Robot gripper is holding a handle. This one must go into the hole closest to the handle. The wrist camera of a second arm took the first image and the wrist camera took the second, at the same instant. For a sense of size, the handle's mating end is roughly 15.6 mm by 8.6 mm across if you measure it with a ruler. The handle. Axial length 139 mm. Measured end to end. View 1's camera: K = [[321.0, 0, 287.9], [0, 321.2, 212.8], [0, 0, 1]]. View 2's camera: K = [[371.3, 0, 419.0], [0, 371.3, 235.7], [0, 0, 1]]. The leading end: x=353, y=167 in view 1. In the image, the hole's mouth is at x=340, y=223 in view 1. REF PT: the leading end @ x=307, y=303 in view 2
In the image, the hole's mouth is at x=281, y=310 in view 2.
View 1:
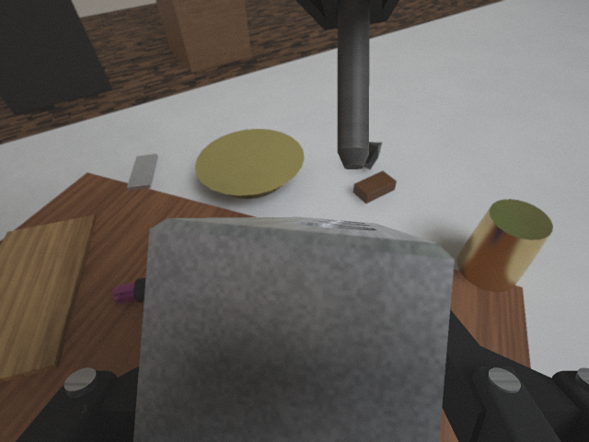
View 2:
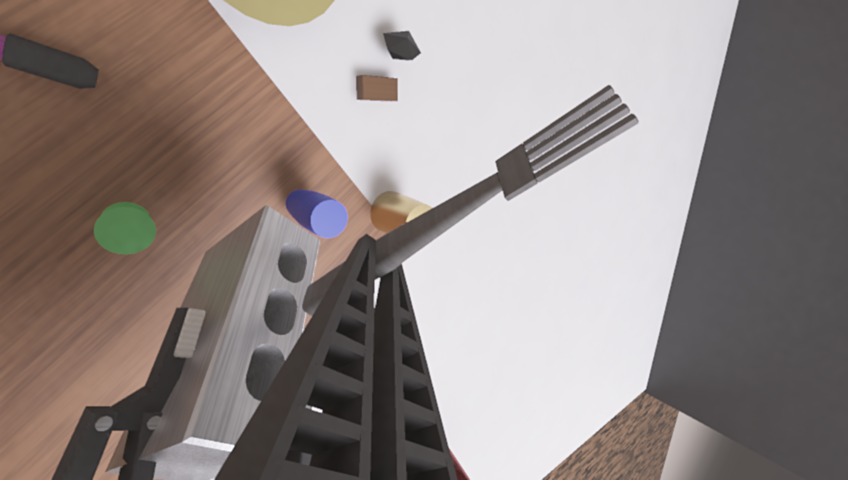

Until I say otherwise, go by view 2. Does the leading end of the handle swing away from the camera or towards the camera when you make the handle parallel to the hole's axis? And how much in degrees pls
Towards, 3°

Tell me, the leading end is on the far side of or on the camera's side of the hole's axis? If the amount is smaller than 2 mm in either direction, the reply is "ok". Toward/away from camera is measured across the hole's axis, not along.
ok

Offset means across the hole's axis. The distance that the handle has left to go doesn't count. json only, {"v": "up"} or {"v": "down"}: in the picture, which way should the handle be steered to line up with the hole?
{"v": "up"}

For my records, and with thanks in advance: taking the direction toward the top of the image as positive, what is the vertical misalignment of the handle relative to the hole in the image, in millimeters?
-2.8 mm

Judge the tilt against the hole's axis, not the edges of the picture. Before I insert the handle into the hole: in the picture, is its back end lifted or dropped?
Lifted

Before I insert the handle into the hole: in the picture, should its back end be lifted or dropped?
Dropped

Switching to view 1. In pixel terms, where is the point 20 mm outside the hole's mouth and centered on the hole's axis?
x=346, y=154

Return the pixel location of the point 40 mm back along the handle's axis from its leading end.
x=353, y=27

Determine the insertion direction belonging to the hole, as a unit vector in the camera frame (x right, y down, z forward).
[-0.08, 1.00, 0.01]

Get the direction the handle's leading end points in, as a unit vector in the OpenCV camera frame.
[0.00, 1.00, 0.00]

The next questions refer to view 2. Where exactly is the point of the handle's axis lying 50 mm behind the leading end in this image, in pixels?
x=387, y=252

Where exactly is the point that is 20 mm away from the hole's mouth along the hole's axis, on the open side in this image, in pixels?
x=310, y=294

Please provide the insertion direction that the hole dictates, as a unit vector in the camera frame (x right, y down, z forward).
[-0.79, 0.44, 0.43]

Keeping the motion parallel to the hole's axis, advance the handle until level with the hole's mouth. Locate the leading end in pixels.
x=284, y=315

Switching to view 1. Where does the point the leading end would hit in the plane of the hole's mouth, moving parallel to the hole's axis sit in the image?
x=348, y=223
